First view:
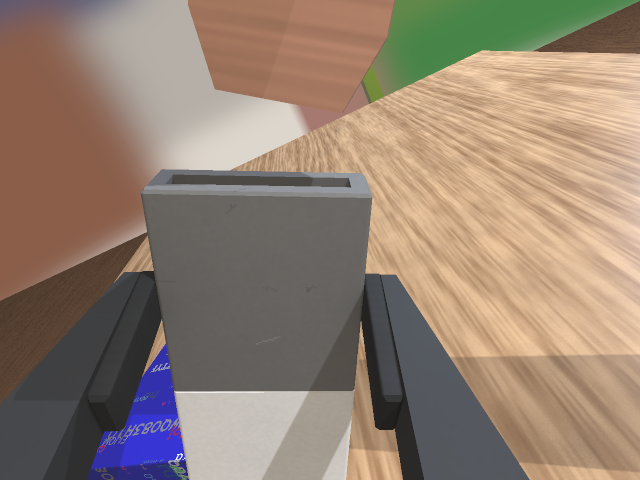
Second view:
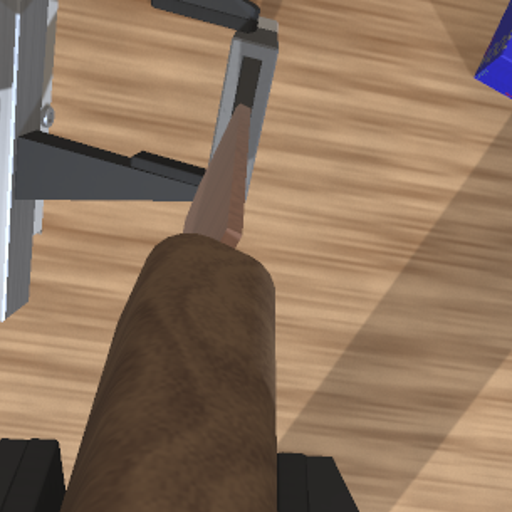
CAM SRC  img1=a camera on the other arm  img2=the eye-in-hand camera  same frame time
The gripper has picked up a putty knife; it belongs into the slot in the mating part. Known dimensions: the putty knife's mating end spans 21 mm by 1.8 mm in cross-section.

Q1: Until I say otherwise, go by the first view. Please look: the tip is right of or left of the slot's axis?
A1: right
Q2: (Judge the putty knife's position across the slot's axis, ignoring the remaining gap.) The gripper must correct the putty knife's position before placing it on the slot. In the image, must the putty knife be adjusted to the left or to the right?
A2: To the left
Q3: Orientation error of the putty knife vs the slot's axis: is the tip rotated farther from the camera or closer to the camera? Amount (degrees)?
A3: 1° closer
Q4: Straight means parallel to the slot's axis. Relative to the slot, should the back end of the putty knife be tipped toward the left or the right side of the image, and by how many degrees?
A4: Toward the left side, 7 degrees
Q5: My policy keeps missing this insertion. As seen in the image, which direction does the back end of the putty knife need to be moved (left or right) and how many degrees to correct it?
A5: Left, 7 degrees
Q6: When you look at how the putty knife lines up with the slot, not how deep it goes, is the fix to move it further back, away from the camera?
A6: Yes
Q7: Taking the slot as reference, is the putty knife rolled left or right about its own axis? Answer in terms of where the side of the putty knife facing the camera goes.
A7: left
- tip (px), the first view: (278, 100)
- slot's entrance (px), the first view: (260, 180)
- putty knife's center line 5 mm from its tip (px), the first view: (283, 52)
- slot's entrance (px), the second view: (239, 125)
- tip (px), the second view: (219, 148)
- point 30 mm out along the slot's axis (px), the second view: (230, 165)
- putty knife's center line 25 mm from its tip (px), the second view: (209, 209)
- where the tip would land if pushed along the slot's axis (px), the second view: (223, 136)
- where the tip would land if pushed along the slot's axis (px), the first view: (279, 188)
